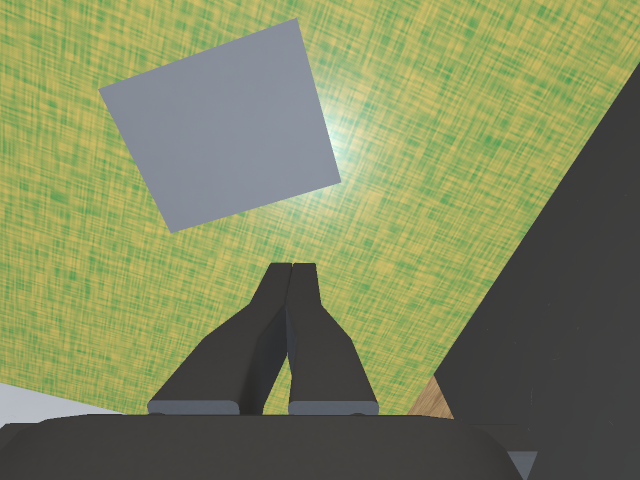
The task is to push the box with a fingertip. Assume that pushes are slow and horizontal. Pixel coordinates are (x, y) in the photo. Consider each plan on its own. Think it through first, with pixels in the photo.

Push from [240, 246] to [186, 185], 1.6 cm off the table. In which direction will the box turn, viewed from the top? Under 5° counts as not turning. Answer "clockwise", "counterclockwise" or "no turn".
Center of mass: [234, 137]
Looking along the push, its line passes 6.2 cm left of the center of mass.
Pushing on the left turns it clockwise.
Answer: clockwise

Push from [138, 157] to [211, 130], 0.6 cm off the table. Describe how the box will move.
Center of mass: [234, 137]
Looking along the push, its line passes 1.2 cm left of the center of mass.
Pushing on the left turns it clockwise.
Answer: It slides, and turns clockwise by about 15° (seen from above).
